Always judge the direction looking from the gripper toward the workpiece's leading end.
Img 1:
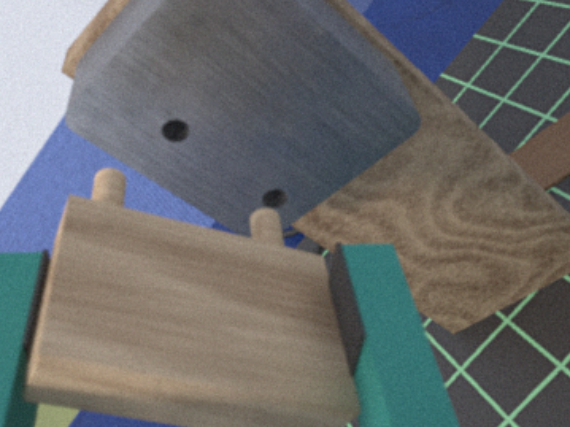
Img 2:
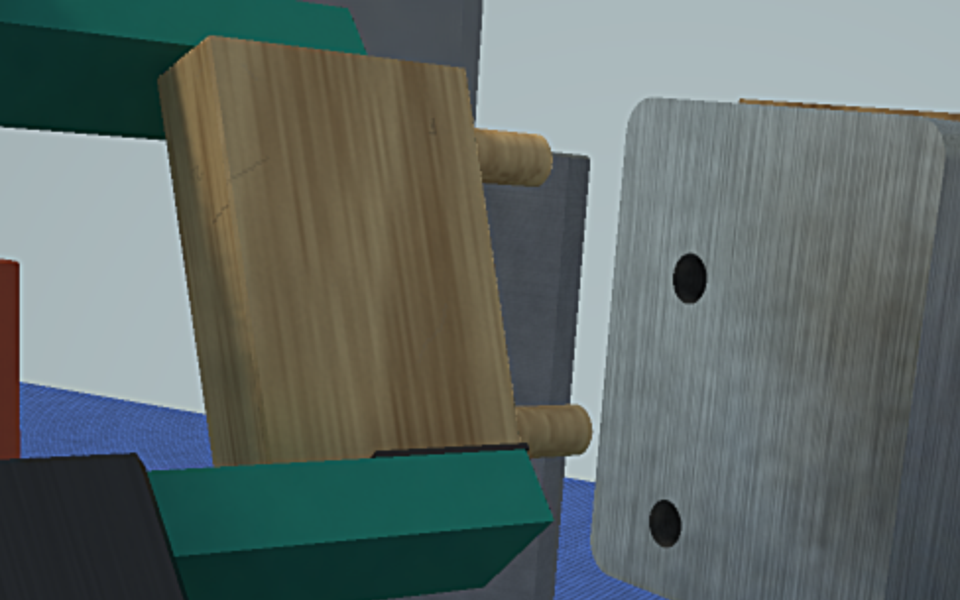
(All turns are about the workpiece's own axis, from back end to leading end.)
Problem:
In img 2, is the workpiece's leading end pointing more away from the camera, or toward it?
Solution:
Away
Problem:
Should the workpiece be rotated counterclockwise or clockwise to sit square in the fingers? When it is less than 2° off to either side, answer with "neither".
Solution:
Counterclockwise
